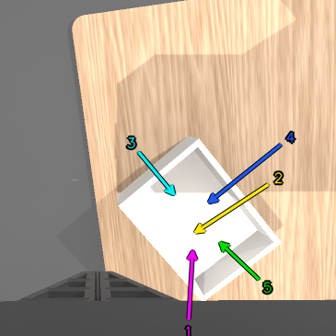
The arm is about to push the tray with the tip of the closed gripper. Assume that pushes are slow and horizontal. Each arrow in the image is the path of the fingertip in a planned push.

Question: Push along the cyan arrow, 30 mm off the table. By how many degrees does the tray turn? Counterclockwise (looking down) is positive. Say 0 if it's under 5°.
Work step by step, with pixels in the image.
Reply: The push goes from (139, 152) to (173, 193).
In the image, it goes mostly down.
The center of mass is at (194, 217). Projected to the push's height, it's at (199, 222).
The push's line passes through the center of mass.
Pushing down, through the center of mass, slides it with almost no turn.
Answer: 0
